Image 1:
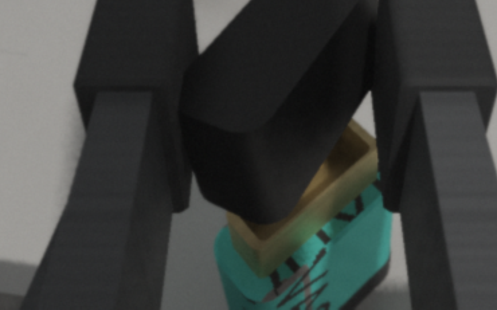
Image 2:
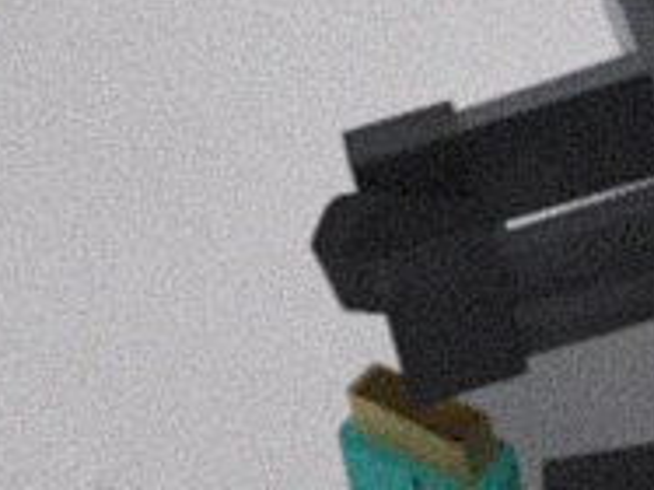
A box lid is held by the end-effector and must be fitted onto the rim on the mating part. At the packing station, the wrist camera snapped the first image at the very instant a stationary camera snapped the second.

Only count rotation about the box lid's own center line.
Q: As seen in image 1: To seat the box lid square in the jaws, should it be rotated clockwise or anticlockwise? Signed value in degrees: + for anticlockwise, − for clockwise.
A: 32
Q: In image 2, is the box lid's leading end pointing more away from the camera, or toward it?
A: Away
